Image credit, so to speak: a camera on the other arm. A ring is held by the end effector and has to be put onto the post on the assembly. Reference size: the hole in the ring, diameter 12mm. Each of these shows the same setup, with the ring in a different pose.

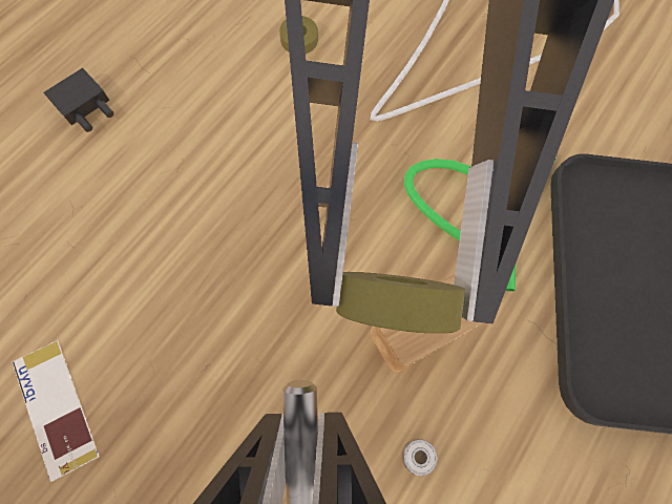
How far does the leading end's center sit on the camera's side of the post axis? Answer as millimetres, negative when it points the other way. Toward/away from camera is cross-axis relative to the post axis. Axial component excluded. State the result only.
+6
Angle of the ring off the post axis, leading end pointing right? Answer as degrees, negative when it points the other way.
-8
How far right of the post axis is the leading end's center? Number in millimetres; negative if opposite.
+23
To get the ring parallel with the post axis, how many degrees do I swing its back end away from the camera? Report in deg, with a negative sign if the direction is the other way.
-1
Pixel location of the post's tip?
(299, 383)
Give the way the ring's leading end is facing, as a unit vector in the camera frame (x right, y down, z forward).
[-0.12, 0.99, 0.04]
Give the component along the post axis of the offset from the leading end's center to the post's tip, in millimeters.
16

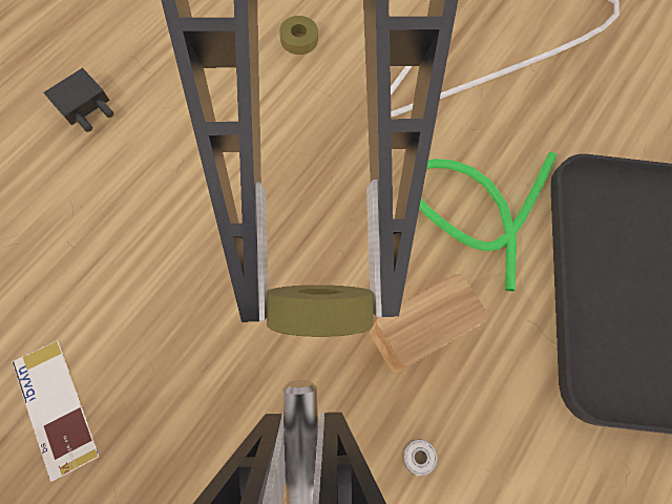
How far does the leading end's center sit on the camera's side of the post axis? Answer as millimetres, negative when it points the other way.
-11
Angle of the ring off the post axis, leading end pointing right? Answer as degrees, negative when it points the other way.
-2
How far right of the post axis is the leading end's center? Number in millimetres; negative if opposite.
+6
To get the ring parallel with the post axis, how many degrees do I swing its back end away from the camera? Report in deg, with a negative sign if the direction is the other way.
0
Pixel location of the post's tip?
(299, 383)
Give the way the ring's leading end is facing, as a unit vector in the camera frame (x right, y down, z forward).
[-0.01, 1.00, 0.05]
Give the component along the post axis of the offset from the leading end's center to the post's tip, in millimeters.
12

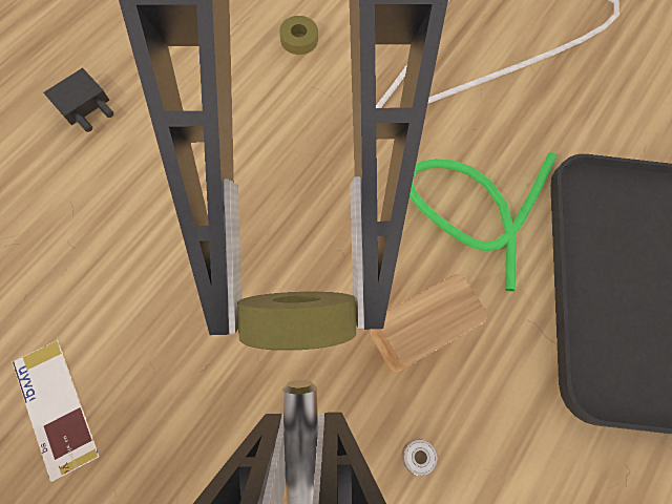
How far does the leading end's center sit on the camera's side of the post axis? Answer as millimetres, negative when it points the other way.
0
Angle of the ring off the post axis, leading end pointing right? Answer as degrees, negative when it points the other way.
0
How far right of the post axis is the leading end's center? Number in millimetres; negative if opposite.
0
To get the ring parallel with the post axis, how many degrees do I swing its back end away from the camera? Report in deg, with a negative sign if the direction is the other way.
0
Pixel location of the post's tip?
(299, 383)
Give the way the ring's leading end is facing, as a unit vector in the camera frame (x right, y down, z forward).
[0.03, 1.00, 0.05]
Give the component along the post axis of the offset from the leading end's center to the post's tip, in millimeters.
12

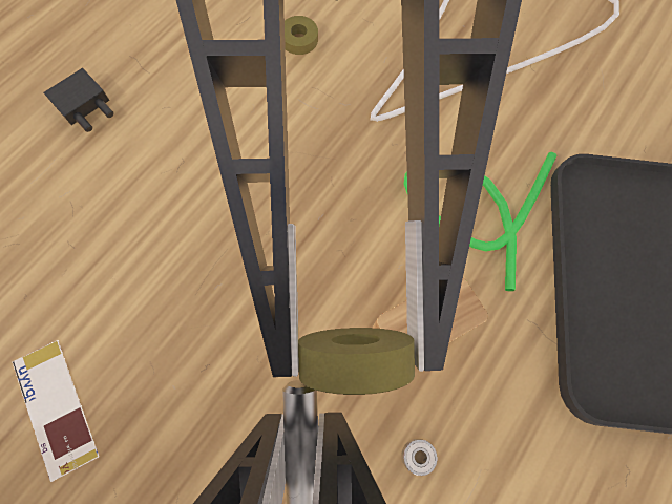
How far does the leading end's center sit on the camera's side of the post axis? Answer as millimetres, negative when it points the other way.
-1
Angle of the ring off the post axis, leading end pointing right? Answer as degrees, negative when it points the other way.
0
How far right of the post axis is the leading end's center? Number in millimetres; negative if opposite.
+14
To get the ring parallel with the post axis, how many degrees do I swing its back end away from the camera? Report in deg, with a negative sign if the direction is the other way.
0
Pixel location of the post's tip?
(299, 383)
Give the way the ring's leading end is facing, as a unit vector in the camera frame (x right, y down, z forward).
[0.03, 1.00, 0.05]
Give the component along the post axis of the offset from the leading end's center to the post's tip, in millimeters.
1

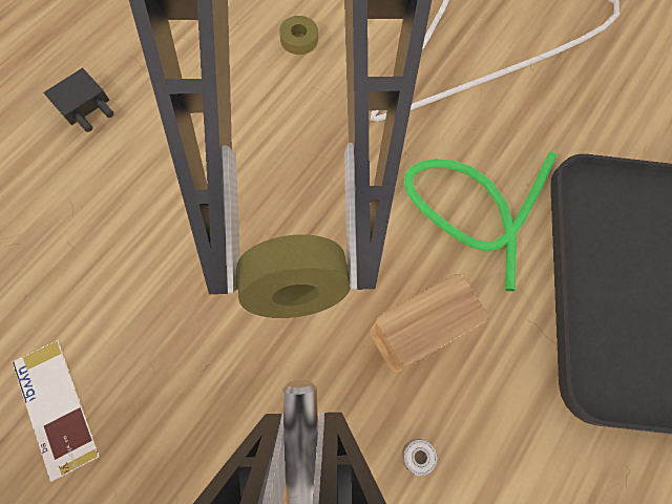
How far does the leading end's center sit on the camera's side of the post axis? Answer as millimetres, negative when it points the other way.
-5
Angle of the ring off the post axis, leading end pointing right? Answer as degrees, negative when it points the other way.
+5
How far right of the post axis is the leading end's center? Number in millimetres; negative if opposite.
0
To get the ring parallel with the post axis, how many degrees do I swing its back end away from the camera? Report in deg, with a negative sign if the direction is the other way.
-33
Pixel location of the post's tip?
(299, 383)
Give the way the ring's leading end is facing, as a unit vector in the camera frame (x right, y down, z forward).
[0.16, 0.85, -0.50]
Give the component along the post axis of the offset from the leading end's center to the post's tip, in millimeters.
21

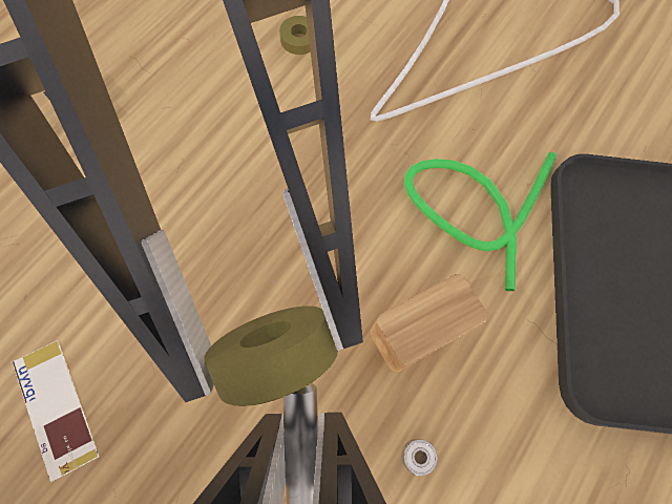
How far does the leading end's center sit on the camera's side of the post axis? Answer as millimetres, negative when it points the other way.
+8
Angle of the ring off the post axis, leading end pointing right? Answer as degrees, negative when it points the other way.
+17
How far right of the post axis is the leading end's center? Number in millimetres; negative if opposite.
-5
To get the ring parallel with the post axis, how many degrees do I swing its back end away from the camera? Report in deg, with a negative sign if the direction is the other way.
+8
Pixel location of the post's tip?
(299, 383)
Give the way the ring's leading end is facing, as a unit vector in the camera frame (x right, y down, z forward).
[0.31, 0.93, 0.21]
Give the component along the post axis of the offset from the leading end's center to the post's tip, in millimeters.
6

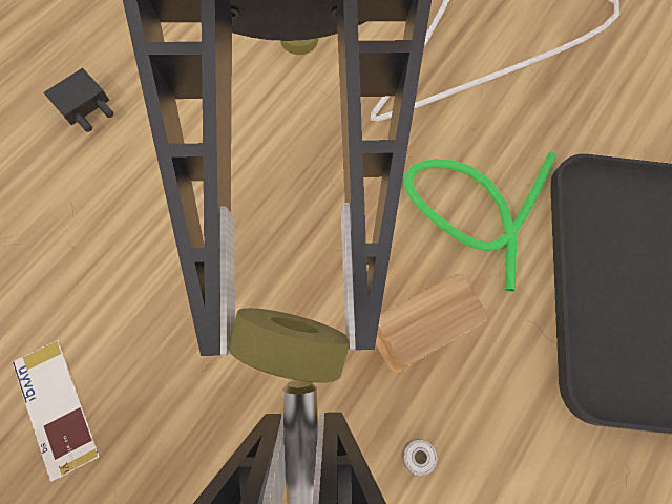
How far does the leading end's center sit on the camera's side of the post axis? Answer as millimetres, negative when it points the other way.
-1
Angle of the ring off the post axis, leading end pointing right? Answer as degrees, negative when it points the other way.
-17
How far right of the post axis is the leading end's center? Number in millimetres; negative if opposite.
-3
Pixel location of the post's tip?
(299, 383)
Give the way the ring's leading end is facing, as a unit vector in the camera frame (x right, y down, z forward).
[-0.26, 0.96, 0.02]
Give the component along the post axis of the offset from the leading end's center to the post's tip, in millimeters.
6

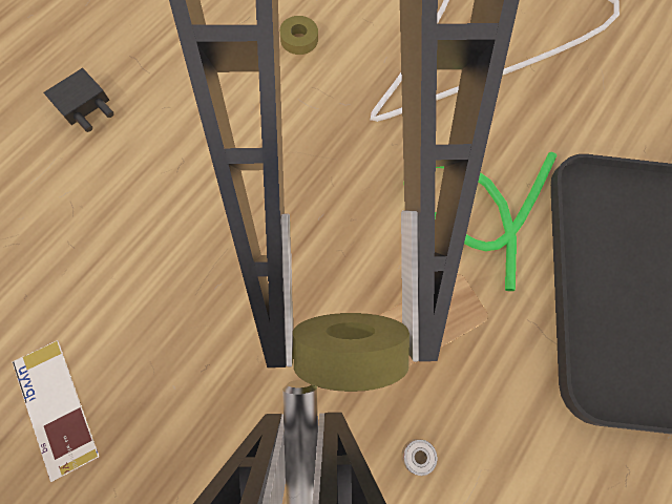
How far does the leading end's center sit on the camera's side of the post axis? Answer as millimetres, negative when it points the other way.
-1
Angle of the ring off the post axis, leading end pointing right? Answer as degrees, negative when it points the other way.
-1
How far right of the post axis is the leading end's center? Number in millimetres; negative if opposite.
+13
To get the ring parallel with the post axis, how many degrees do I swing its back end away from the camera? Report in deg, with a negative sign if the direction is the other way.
+8
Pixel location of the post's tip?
(299, 383)
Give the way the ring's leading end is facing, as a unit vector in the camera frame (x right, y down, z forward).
[0.01, 0.98, 0.18]
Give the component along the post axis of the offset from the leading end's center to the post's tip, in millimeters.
4
